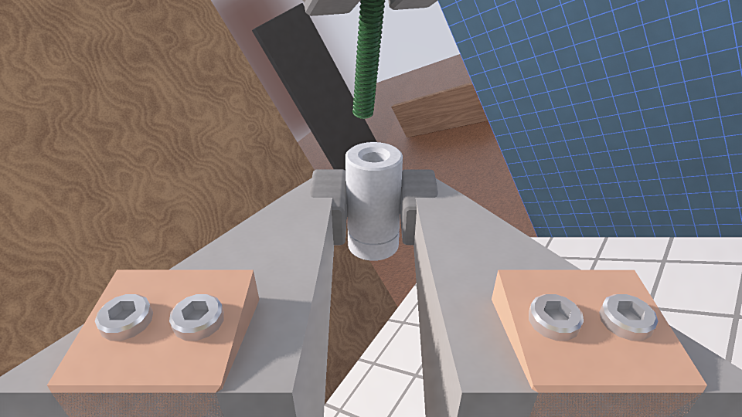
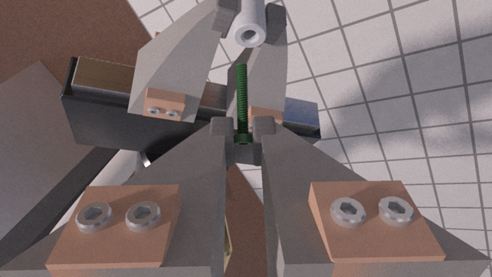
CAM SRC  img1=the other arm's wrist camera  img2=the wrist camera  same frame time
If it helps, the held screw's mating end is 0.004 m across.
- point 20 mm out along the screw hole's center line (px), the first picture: [374, 56]
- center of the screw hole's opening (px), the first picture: [374, 154]
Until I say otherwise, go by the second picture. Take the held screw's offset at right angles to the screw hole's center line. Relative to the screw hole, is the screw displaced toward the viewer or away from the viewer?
Away from the viewer
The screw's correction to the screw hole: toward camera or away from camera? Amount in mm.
Toward camera, 2.3 mm.
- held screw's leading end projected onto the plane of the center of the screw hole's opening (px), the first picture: [363, 162]
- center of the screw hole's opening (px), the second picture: [249, 36]
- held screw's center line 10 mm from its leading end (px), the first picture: [367, 64]
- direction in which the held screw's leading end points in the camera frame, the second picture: [-0.02, -0.97, 0.24]
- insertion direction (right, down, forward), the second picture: [-0.01, -0.90, 0.44]
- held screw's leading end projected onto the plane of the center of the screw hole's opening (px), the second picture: [241, 41]
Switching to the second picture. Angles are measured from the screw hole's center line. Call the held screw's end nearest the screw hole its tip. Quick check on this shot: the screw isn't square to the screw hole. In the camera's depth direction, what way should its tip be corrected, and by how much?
Away from the camera, 12°
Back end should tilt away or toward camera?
toward
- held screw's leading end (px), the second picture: [241, 64]
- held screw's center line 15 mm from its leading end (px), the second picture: [242, 106]
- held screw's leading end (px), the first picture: [363, 113]
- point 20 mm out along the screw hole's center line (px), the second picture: [251, 83]
